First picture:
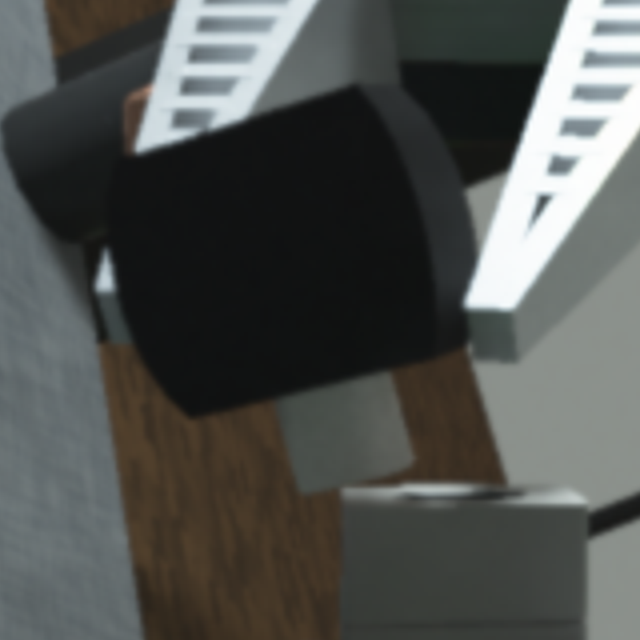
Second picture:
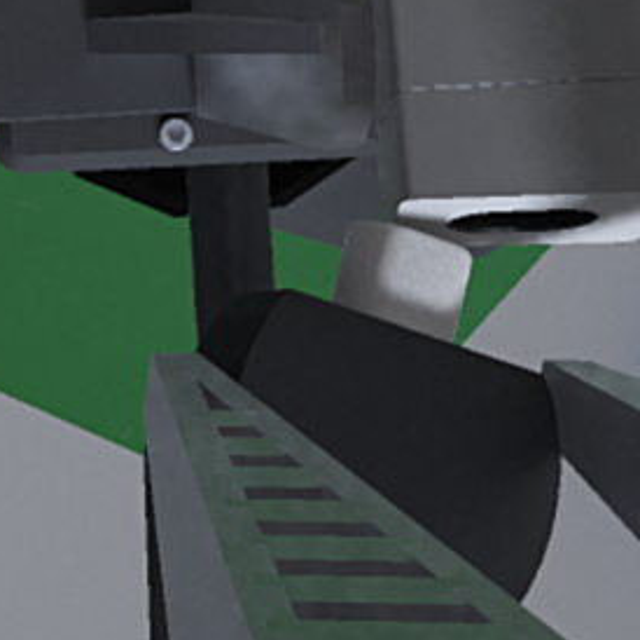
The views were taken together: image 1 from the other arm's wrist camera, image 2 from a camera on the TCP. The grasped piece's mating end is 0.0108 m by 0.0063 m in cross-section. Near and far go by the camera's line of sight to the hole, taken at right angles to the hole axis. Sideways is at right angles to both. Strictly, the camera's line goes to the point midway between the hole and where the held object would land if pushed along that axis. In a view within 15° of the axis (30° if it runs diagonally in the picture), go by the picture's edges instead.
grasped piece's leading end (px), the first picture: x=357, y=478
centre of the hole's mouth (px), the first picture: x=460, y=495
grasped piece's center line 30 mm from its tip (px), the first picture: x=265, y=147
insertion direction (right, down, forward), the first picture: [-0.01, 1.00, -0.02]
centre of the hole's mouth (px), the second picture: x=521, y=221
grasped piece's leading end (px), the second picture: x=410, y=239
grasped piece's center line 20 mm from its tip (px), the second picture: x=360, y=456
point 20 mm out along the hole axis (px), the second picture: x=547, y=449
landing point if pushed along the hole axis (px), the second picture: x=409, y=222
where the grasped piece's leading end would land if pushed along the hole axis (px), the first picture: x=357, y=495

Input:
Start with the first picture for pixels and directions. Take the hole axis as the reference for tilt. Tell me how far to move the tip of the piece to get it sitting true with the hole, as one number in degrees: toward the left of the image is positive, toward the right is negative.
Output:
15.9°

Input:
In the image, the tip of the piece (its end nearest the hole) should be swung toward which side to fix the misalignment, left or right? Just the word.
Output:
left

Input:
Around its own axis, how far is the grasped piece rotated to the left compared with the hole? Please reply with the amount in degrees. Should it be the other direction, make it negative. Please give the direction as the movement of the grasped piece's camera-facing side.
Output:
+26.8

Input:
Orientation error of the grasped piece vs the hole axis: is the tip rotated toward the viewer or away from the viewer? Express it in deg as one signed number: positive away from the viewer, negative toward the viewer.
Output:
+2.6
